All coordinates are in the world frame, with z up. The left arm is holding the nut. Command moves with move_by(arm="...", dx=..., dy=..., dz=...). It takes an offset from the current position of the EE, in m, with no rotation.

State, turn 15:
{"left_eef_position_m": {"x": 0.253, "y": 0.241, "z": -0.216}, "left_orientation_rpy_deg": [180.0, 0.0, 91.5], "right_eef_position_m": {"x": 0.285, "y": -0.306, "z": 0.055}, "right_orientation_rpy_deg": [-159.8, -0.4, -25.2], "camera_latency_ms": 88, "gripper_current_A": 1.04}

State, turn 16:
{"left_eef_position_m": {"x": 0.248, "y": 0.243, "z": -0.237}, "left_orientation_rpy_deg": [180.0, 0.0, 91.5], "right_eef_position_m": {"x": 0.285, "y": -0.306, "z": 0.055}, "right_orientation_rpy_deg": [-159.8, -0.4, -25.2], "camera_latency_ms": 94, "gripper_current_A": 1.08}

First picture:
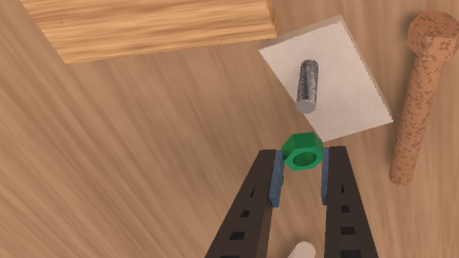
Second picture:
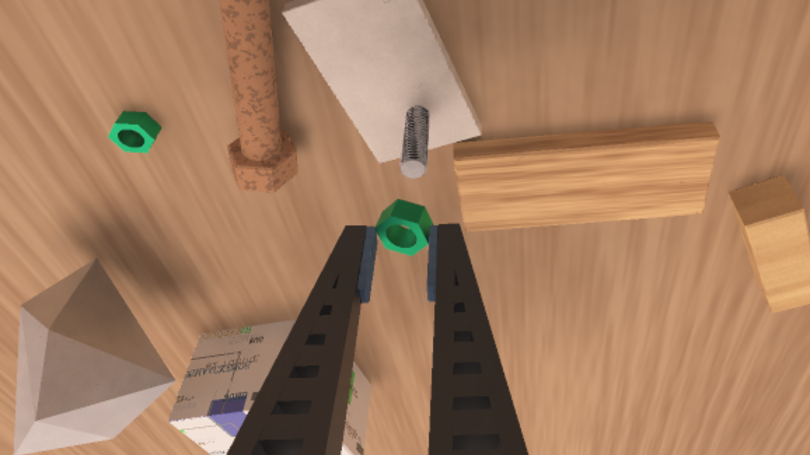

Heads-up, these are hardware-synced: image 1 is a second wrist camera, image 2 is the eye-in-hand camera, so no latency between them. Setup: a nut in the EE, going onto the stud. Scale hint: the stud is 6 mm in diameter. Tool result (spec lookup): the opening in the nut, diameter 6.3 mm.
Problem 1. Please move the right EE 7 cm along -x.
move_by(arm="right", dx=-0.070, dy=0.000, dz=0.000)
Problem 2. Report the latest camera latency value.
94 ms
